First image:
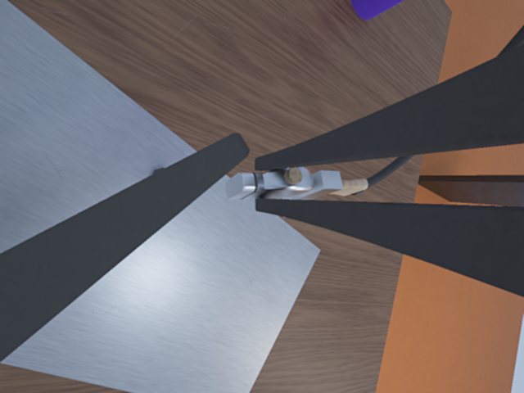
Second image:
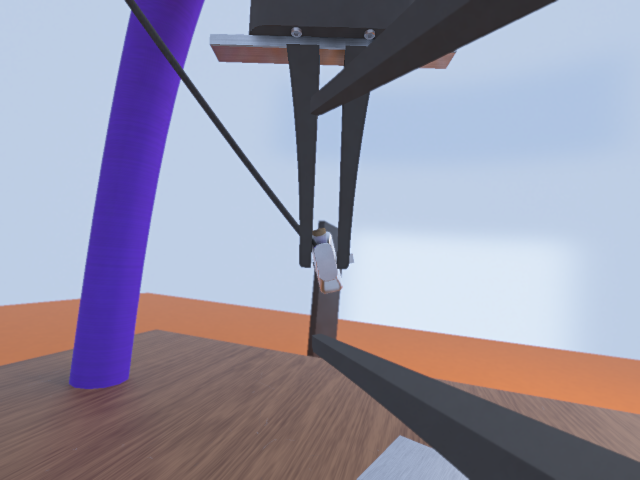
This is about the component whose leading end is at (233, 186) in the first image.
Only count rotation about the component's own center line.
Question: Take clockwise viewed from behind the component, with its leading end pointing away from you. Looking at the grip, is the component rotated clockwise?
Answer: Yes

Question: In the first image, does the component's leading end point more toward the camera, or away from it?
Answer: Toward

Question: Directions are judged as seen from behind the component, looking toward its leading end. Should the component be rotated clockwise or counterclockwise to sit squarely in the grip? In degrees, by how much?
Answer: Counterclockwise, 15°

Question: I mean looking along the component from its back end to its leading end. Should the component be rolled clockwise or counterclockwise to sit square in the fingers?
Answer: Counterclockwise
